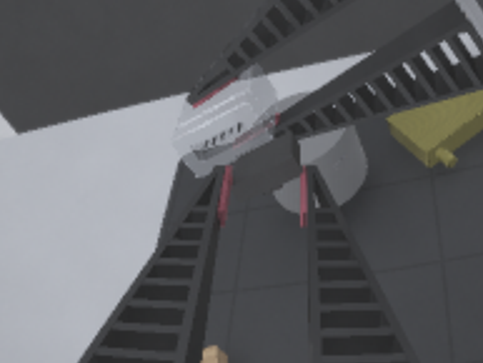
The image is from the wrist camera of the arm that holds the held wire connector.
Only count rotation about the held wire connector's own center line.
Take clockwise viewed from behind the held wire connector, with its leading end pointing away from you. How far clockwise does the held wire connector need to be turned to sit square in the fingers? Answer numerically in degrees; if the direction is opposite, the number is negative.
29
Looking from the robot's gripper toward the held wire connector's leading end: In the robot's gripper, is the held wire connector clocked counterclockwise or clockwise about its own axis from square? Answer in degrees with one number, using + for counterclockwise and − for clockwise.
29
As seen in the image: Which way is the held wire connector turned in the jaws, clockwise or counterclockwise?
Counterclockwise
